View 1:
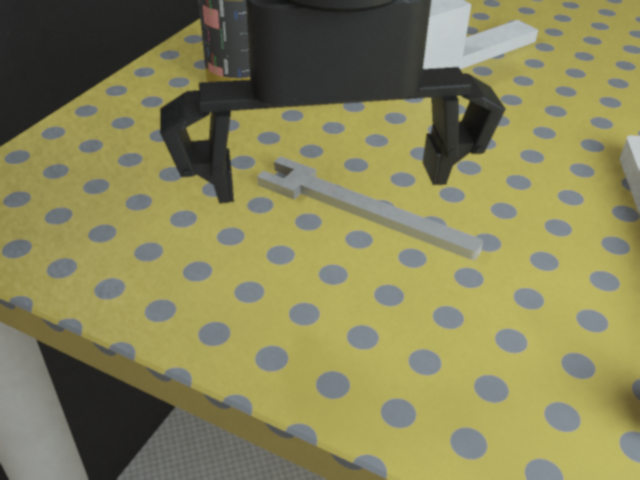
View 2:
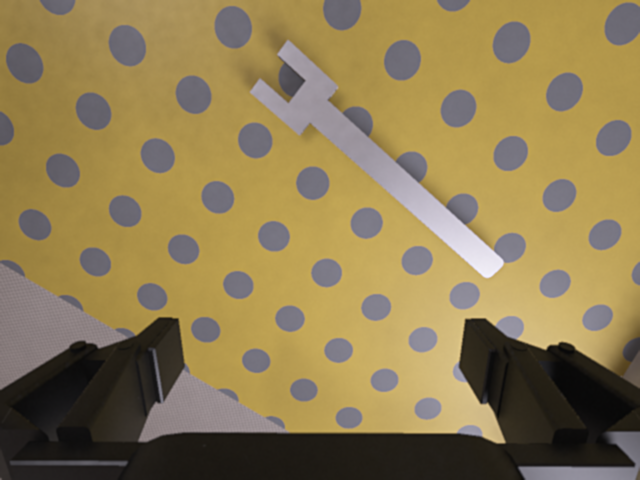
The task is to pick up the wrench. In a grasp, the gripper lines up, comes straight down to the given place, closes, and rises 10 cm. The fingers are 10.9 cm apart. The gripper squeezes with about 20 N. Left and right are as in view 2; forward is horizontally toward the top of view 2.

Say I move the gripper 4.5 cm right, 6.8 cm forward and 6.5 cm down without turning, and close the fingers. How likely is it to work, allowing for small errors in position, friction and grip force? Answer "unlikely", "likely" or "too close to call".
too close to call

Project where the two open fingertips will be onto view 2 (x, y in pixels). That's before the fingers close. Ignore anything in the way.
[303, 154] and [515, 154]

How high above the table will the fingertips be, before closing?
0.7 cm

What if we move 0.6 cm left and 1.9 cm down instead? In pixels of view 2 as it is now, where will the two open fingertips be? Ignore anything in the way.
[186, 316] and [431, 317]

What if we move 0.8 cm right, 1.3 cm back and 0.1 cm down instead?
[206, 368] and [476, 368]

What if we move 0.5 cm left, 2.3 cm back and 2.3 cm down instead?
[196, 357] and [426, 358]

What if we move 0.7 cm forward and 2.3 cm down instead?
[200, 300] and [442, 300]
